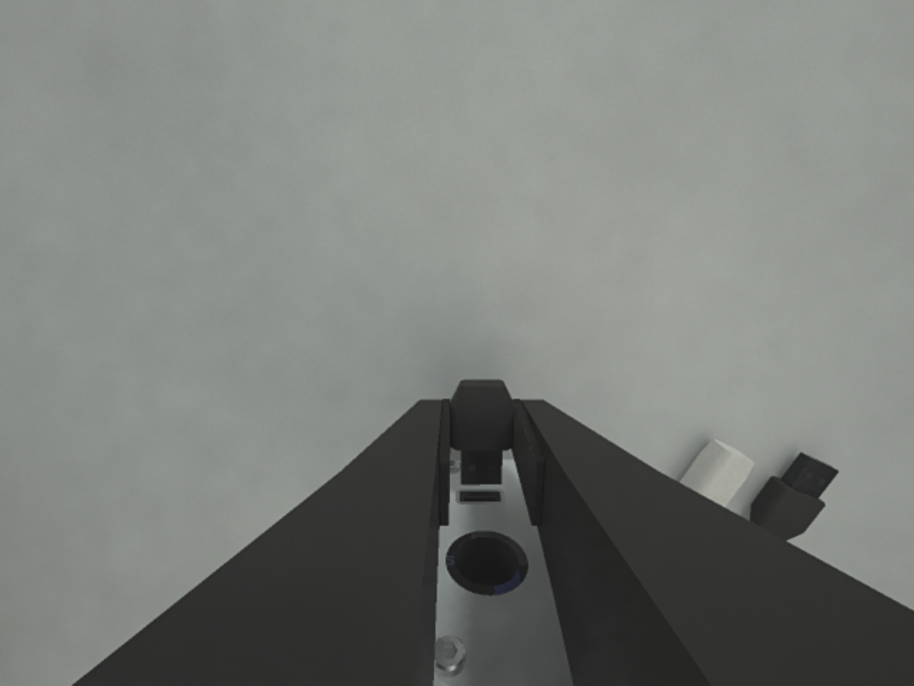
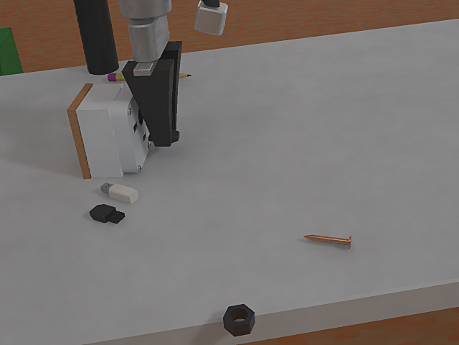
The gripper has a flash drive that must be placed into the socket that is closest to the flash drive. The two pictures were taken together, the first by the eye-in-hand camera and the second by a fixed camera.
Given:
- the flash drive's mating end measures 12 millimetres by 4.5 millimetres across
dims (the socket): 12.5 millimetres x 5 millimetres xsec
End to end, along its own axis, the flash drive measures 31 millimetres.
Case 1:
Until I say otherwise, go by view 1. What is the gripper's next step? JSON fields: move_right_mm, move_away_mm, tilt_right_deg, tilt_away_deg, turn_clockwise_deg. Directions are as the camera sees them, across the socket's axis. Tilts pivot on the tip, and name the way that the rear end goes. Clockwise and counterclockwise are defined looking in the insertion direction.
{"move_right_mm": -0.1, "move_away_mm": 0.0, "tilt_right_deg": 0, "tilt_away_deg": 0, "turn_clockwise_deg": 0}
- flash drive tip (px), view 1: (480, 480)
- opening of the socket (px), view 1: (480, 496)
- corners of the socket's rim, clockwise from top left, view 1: (459, 491), (500, 491), (501, 501), (459, 501)
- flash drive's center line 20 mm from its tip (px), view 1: (481, 418)
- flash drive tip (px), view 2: (149, 136)
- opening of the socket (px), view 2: (144, 136)
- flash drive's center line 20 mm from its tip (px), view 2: (168, 136)
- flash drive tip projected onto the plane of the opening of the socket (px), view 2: (144, 136)
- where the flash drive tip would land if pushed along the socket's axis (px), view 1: (480, 496)

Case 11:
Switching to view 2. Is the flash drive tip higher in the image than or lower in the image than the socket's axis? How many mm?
0.0 mm
